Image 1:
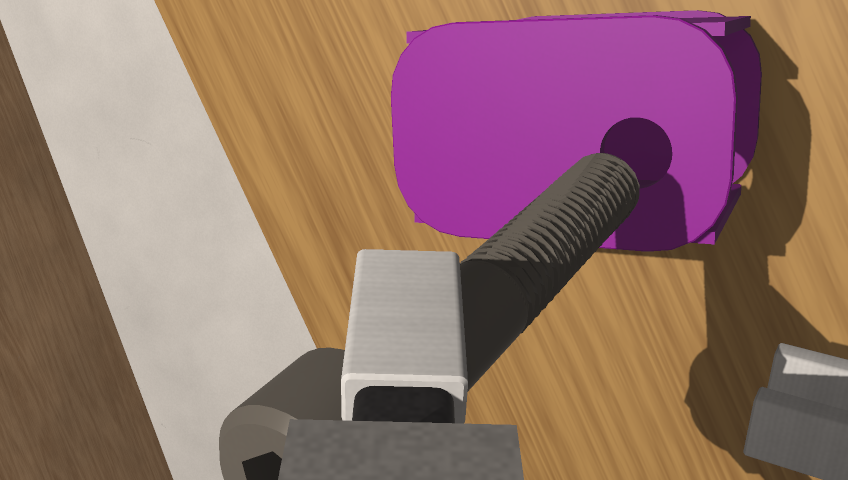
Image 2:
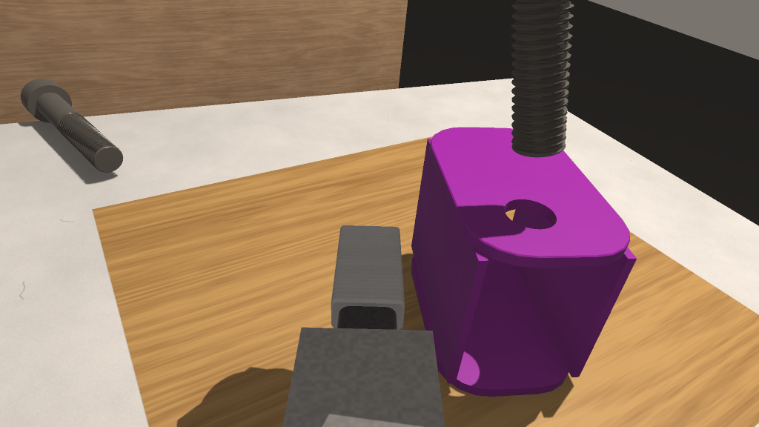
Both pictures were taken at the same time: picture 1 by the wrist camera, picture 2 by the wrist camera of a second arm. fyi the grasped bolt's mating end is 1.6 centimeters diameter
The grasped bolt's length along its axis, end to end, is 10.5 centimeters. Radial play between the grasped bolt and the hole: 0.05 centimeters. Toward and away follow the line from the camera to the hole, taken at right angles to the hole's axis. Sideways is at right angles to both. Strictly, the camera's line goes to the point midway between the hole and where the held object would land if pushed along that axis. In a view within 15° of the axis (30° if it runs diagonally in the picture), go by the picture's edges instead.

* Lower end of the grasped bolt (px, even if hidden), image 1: (605, 186)
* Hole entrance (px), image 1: (635, 153)
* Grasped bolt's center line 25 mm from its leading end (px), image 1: (556, 233)
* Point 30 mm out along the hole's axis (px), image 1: (604, 177)
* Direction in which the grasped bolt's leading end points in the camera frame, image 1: [0.53, -0.41, 0.74]
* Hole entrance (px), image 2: (530, 213)
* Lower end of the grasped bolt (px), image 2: (538, 147)
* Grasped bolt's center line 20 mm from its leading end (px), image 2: (540, 81)
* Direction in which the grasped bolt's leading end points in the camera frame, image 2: [0.12, 0.87, 0.47]
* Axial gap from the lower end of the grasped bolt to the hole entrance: 23.4 mm
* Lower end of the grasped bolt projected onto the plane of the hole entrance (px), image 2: (519, 211)
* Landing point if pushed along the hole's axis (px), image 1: (629, 167)

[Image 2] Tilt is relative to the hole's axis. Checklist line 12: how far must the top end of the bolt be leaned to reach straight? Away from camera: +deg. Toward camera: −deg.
-2°

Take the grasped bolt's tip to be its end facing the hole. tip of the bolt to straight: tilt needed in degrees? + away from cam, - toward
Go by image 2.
+2°

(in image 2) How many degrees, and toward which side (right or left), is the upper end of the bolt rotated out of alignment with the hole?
13° to the left

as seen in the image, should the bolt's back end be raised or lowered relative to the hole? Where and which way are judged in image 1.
it should be raised.

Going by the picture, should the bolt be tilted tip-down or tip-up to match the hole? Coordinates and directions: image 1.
tip-down
